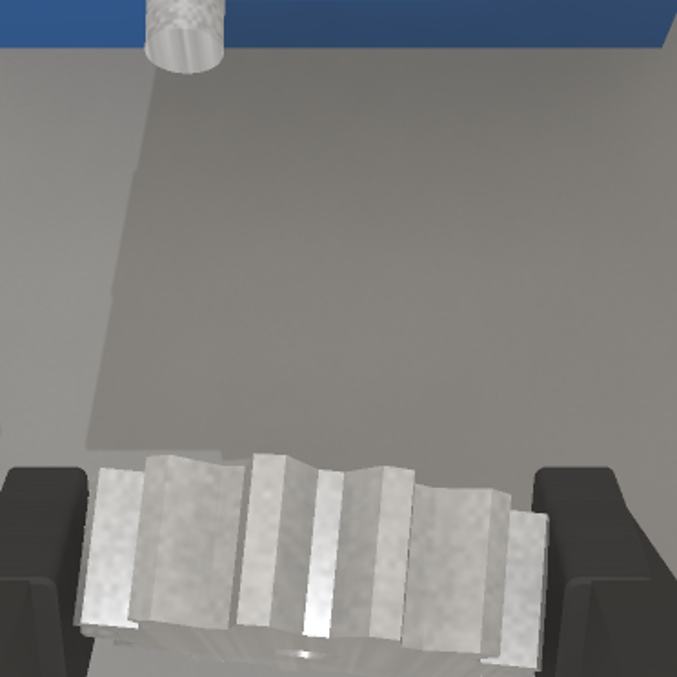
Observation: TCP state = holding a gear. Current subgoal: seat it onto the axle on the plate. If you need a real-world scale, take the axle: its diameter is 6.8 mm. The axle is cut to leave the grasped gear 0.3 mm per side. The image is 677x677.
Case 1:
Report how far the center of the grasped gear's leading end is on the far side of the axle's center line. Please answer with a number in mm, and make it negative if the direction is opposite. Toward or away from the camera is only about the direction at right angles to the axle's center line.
38.1
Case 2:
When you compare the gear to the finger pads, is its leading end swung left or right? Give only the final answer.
Right
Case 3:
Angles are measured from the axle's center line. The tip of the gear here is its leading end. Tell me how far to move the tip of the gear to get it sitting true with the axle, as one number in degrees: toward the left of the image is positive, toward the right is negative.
5°
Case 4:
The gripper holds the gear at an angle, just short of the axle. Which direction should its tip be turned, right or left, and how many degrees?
Left, 5 degrees
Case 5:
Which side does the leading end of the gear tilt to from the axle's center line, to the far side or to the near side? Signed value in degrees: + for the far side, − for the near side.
-4
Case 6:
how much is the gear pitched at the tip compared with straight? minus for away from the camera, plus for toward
+4°
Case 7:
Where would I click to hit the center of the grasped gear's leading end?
(318, 509)
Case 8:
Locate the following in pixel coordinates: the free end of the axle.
(184, 51)
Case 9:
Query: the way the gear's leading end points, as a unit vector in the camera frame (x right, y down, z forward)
[0.09, -0.98, 0.17]
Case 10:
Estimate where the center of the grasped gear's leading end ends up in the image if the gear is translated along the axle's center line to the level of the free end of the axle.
(318, 245)
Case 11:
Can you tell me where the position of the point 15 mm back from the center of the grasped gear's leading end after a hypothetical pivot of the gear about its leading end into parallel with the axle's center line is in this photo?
(318, 646)
